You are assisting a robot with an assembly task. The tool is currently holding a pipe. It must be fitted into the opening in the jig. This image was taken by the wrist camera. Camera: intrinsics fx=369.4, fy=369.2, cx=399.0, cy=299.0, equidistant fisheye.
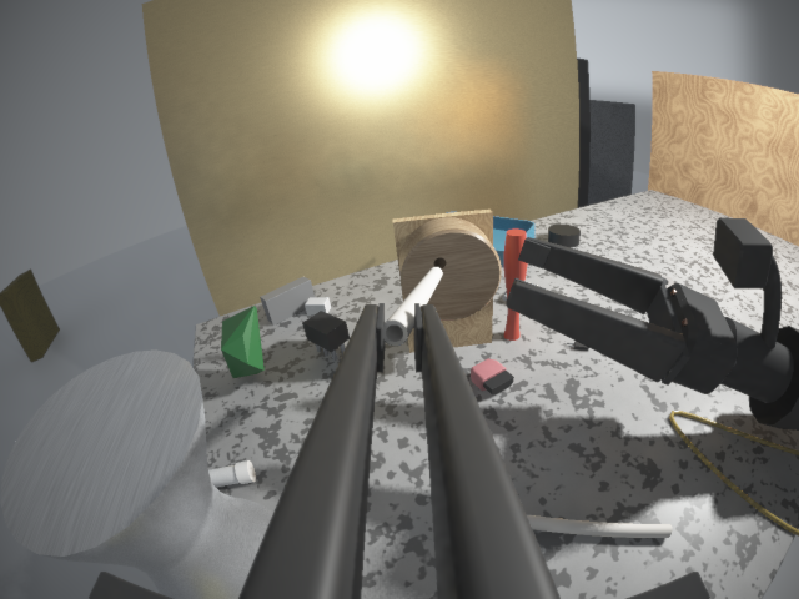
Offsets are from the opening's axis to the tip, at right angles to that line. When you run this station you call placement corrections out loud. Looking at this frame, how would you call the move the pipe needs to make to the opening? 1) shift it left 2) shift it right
2

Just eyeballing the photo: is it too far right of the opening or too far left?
It's too far left.

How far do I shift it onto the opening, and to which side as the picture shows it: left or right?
4.8 mm to the right

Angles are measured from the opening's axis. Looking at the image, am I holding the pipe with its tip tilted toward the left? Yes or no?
No

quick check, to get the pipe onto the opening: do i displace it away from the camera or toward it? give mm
away from the camera, 4.9 mm

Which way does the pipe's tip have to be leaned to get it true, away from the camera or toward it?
Toward

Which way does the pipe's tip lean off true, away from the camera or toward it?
Away
